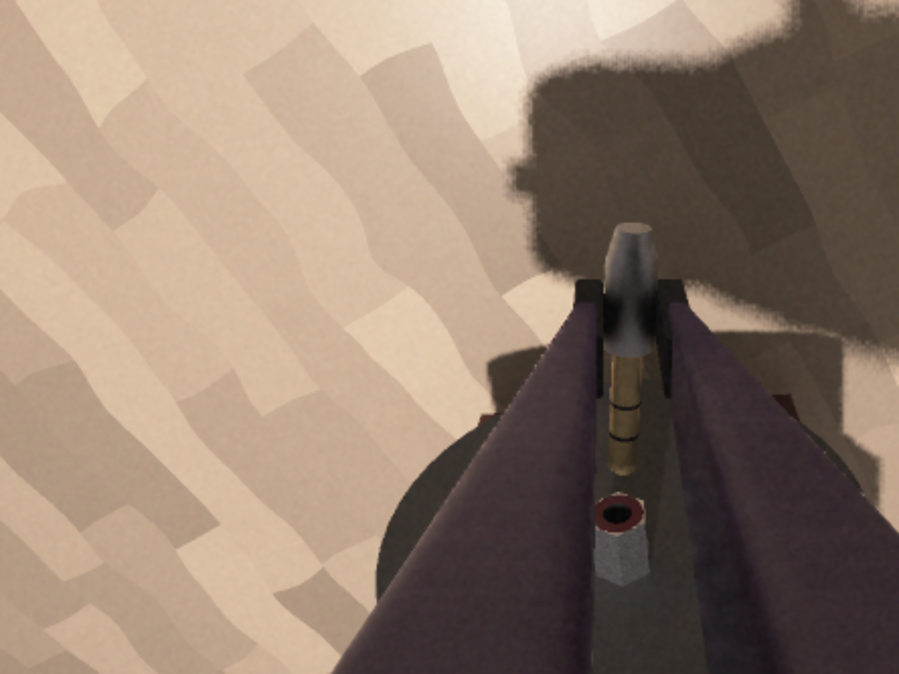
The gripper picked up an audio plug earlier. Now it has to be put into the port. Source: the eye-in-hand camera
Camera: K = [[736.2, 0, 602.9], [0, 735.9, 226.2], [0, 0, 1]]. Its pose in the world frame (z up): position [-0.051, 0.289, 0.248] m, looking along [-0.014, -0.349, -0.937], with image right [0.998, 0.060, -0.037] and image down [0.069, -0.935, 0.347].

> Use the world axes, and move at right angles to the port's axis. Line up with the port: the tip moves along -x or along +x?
-x
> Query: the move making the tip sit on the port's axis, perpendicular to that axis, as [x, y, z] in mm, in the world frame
[-2.1, -0.3, 1.0]
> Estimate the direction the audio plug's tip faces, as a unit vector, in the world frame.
[0.03, -1.00, 0.04]
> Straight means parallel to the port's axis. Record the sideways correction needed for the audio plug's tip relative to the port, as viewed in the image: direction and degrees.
Right, 8°
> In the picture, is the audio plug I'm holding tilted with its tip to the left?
Yes
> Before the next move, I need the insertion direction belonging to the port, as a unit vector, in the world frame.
[0.16, -0.99, 0.00]
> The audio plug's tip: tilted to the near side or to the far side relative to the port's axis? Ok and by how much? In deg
2° to the near side
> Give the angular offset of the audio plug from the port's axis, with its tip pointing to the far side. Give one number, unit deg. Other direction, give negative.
-2
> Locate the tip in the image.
x=622, y=469
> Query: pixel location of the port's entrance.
x=617, y=513
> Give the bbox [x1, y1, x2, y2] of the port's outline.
[602, 502, 632, 524]
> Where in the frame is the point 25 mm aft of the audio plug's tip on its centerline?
x=627, y=366
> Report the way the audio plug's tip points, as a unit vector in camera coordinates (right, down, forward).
[-0.03, 0.95, 0.31]
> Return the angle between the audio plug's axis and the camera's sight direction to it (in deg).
54
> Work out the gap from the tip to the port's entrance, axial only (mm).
11
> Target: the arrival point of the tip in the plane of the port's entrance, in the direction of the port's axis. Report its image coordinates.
x=626, y=509
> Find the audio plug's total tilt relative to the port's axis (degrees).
8
